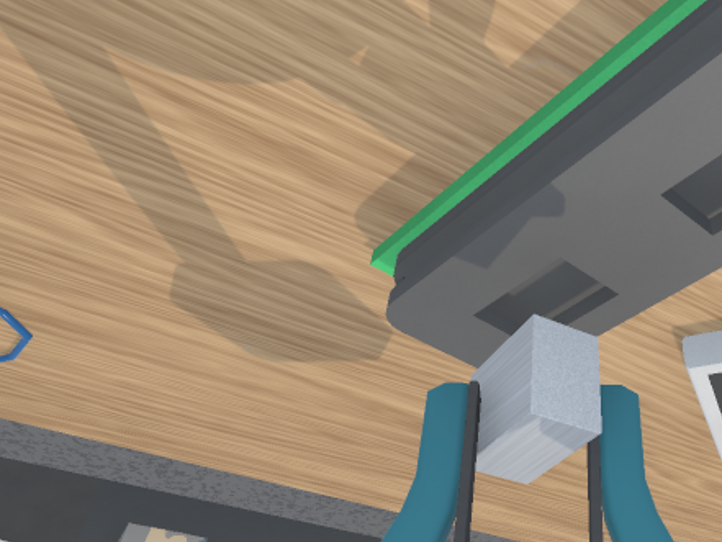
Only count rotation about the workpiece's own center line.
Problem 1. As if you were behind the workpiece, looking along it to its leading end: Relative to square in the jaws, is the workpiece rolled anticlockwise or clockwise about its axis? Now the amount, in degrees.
31° clockwise
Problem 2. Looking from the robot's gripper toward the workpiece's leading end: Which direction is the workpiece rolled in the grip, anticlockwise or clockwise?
Clockwise
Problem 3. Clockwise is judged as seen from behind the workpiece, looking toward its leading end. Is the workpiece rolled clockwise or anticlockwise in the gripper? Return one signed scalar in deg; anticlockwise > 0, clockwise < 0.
-31
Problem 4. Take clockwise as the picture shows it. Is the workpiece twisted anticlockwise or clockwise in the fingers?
Clockwise
